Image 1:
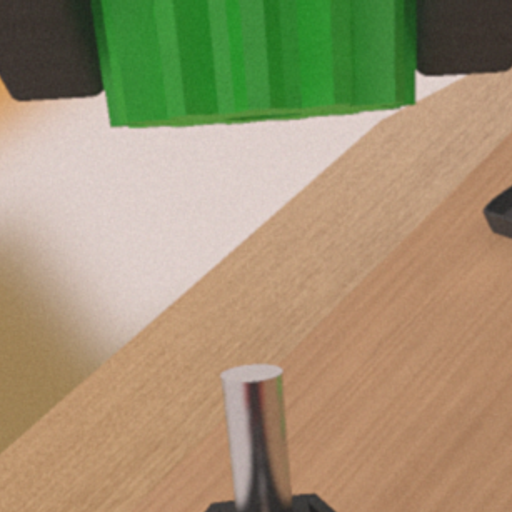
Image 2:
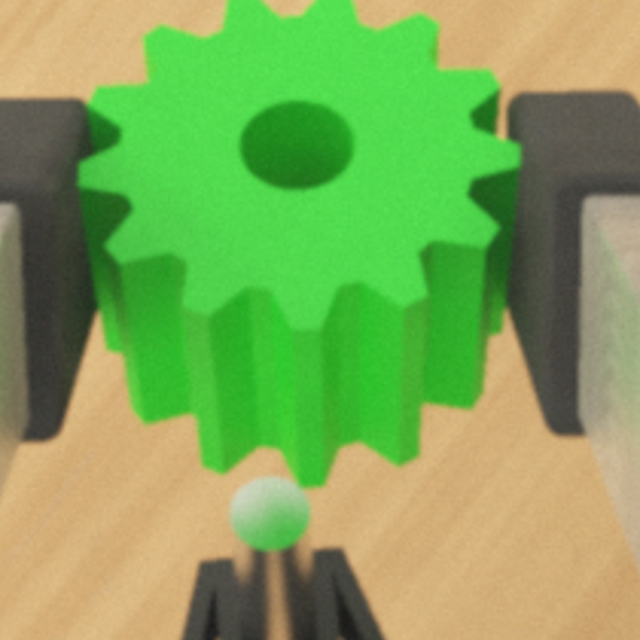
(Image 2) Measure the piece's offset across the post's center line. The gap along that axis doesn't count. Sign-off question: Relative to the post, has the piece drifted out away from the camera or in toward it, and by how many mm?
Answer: Out away from the camera, 3 mm

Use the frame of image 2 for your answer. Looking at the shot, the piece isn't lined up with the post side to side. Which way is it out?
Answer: Right

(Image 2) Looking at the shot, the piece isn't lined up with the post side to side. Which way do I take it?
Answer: Left
